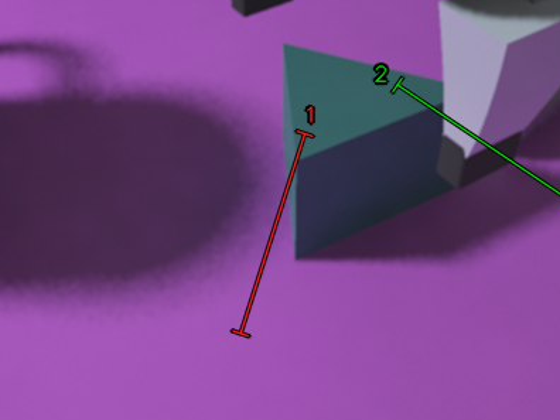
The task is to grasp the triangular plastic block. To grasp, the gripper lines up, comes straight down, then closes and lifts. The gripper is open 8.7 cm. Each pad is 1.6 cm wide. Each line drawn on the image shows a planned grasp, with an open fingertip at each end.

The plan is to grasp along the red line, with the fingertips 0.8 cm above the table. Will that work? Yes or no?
No
